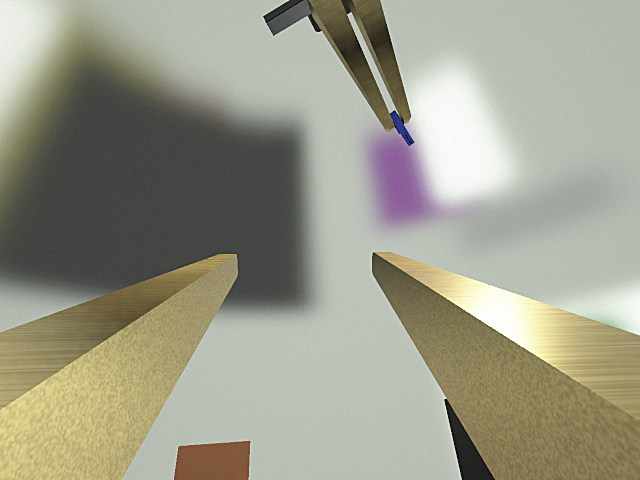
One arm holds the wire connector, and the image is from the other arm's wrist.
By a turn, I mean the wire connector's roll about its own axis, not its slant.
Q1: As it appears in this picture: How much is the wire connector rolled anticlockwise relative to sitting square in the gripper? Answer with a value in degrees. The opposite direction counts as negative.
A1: 15
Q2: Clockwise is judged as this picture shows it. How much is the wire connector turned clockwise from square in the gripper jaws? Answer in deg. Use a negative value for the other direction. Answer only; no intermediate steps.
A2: -15
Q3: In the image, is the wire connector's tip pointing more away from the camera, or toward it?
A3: Toward
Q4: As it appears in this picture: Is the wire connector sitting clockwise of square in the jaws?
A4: No
